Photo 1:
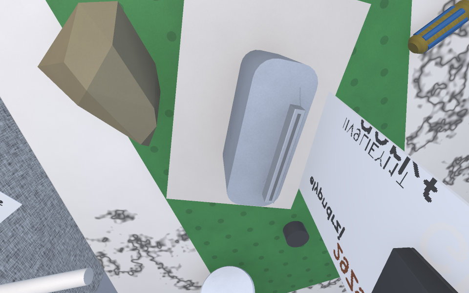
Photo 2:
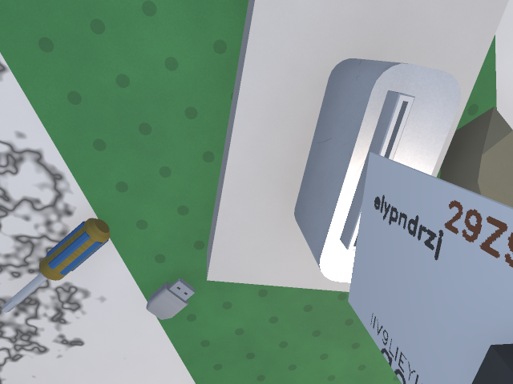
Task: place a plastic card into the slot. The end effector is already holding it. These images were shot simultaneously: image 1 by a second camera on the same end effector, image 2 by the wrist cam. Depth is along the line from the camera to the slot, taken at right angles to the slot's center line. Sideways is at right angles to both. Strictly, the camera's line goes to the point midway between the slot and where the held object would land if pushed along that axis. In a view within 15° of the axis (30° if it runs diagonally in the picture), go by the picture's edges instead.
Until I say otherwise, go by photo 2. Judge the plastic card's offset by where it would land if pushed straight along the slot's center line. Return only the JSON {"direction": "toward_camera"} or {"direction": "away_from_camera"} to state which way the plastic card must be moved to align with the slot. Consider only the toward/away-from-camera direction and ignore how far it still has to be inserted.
{"direction": "toward_camera"}
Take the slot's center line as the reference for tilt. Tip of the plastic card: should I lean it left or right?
Right.
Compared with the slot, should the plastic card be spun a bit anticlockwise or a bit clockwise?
clockwise
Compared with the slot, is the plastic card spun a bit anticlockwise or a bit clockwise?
anticlockwise
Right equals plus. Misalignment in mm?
-16.9 mm
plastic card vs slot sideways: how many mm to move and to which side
16.9 mm, right
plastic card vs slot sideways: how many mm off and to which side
16.9 mm, left
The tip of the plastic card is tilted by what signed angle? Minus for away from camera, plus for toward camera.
-4.1°
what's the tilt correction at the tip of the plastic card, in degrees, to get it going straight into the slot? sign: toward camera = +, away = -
+4.1°
